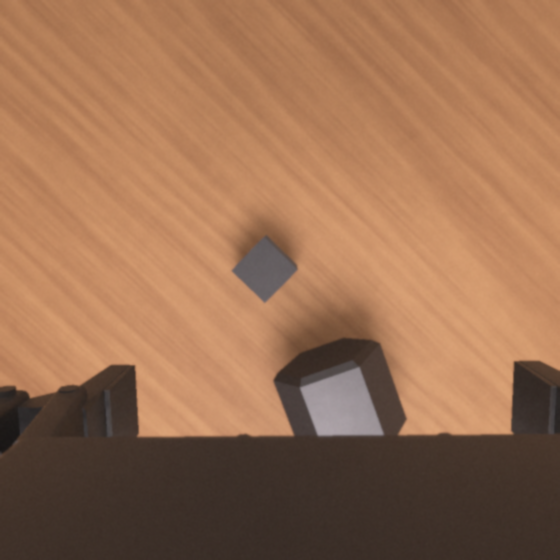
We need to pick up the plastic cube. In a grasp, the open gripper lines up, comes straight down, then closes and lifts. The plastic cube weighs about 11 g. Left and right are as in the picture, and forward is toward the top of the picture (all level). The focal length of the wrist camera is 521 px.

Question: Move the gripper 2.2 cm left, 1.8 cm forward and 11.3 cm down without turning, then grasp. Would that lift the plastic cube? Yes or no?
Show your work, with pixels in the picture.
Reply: Open fingertips: (158, 283) and (375, 280)
Their height above the table: 1.1 cm
Way in: clear.
The fingers overlap it by 1.1 cm from their tips.
Width at the pads: 3.1 cm
Once gripped, the pads press on it head-on.
Weight: about 11 g
Center of mass: (265, 267), 0.5 cm horizontally from the middle of where it's gripped
The pads can hold that.
Answer: Yes

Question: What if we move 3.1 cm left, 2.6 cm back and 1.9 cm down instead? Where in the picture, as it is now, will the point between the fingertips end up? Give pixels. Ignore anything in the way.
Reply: (226, 452)

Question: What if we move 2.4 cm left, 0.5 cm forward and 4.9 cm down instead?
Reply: (254, 339)

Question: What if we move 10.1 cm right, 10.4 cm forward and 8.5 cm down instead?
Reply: (552, 91)

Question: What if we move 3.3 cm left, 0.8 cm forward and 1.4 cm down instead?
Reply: (216, 358)

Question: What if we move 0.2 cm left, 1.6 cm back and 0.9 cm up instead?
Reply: (316, 466)

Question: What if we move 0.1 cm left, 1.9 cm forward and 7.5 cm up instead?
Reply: (345, 457)

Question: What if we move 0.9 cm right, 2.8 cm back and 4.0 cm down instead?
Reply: (340, 432)

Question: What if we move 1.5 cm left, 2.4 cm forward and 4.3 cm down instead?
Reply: (276, 293)
